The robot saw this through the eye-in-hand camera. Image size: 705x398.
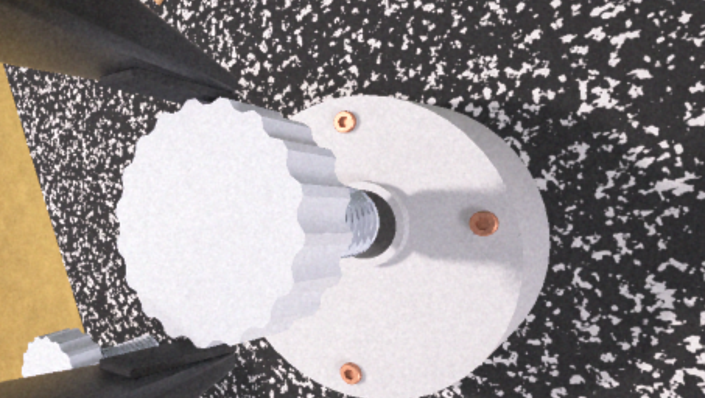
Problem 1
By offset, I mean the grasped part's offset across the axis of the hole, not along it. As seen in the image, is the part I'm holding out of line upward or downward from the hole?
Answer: upward
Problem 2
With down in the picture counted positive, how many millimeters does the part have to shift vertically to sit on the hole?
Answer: 2 mm
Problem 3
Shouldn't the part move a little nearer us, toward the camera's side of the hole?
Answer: No
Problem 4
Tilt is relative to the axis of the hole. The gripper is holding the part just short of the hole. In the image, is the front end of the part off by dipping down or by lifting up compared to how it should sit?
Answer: down
